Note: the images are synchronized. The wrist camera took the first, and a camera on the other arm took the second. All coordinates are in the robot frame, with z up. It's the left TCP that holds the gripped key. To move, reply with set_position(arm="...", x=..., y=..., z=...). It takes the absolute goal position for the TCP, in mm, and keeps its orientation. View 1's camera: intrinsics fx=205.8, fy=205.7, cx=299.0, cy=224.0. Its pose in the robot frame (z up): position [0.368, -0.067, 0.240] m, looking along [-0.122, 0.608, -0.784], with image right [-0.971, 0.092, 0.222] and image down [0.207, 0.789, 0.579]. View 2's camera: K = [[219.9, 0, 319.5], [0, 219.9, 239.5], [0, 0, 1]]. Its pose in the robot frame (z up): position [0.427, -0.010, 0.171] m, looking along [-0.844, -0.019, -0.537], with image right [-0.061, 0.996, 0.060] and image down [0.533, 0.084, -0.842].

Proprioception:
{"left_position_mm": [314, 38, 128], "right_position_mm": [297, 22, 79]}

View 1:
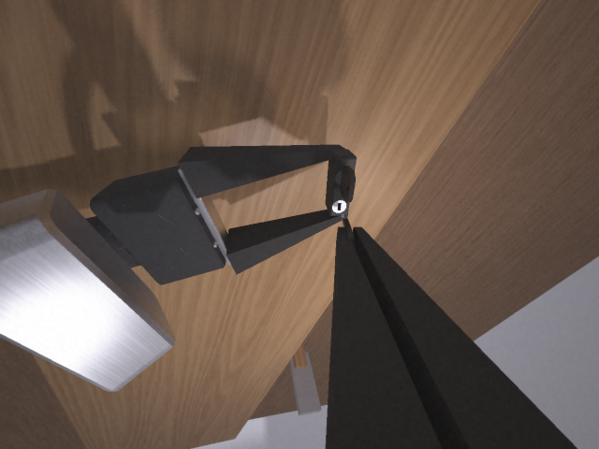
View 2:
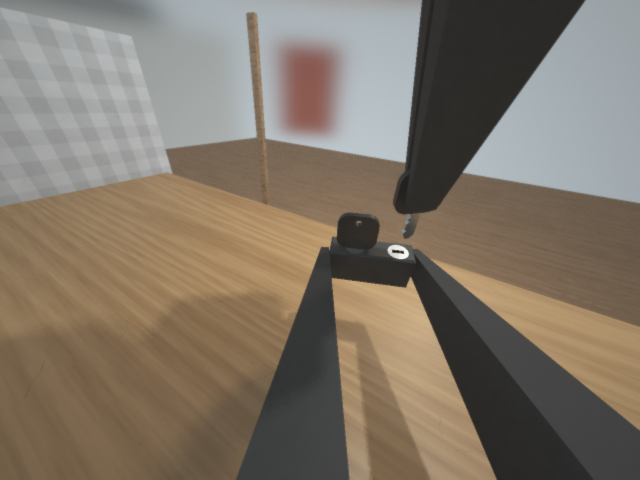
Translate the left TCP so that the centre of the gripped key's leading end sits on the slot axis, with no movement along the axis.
set_position(arm="left", x=313, y=37, z=128)
